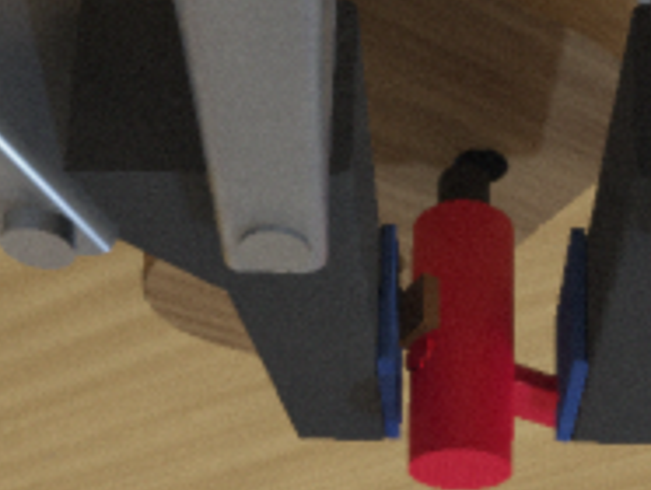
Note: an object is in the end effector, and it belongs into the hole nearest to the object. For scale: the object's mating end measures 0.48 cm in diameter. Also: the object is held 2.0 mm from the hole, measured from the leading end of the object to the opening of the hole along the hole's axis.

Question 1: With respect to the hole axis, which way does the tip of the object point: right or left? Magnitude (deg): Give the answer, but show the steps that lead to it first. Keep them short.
Tip at [463, 179]
20 mm back along its center line: [461, 374]
If it were straight, that would be at [461, 374]
The difference has a component of 0.0 px right
At about 11.0 px/mm, that's 0.0 / 11.0 = 0.0 mm
Its tail end leans asin(0.0 / 20) = 0° that way
Answer: 0 degrees
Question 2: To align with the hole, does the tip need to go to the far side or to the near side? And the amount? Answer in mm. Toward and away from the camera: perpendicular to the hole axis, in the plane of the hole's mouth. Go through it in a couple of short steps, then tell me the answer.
Tip at [463, 179], hole at [480, 166]
Gap along the axis ≈ 2.0 mm
Pushed straight in, it lands at [464, 161]
Its miss has a component of 5.4 px to the near side
Scale that way ≈ 6.79 px/mm
Offset = 5.4 / 6.79 = 0.8 mm
Answer: 0.8 mm to the far side
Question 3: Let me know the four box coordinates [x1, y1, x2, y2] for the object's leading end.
[438, 163, 489, 195]
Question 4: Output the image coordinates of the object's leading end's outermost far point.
[463, 195]
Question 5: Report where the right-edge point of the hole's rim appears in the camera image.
[508, 166]
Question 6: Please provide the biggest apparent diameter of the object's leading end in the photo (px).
51
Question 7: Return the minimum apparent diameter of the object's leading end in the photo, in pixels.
32
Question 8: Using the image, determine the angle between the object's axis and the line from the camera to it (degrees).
54
